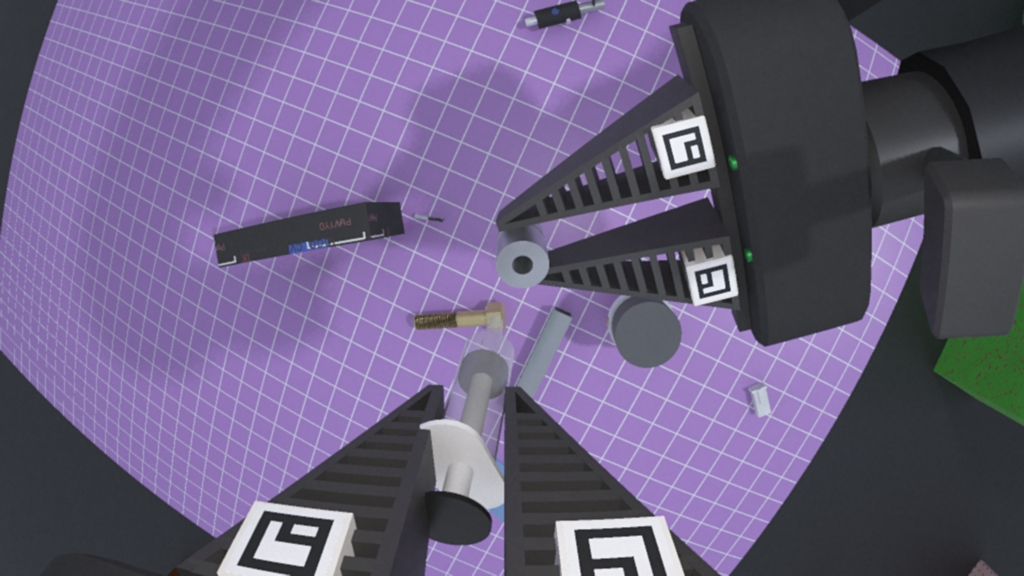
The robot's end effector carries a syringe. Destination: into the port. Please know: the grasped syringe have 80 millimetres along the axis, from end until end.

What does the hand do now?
Swing the syringe's tail end 6 deg right, pivoting on its tip. Move the syringe 9.1 mm right and 12.6 mm toward the camera. Then slide it straight in.
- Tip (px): (496, 321)
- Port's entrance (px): (522, 265)
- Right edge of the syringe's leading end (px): (503, 321)
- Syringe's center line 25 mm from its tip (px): (485, 367)
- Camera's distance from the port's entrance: 17.8 cm
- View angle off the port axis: 28 deg
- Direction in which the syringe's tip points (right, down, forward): [0.10, -0.48, 0.87]
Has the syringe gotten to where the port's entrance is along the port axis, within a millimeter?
No
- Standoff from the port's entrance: 15.8 mm
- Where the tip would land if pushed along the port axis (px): (497, 296)
